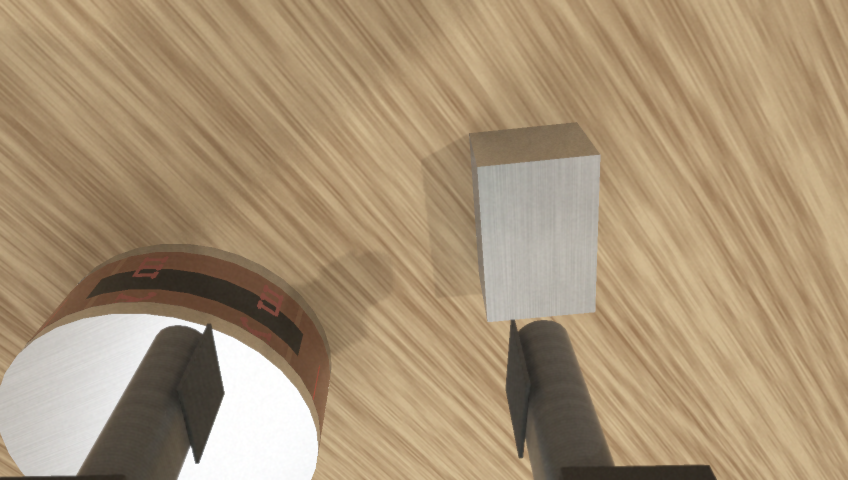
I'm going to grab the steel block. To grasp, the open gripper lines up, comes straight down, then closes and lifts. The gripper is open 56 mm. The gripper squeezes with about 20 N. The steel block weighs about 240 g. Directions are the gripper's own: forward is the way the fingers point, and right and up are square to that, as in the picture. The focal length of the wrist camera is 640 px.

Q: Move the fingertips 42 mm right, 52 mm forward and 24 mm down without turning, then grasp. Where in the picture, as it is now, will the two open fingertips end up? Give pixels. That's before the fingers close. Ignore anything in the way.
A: (429, 304) and (625, 301)

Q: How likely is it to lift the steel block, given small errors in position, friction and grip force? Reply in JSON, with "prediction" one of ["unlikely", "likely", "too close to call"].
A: {"prediction": "likely"}
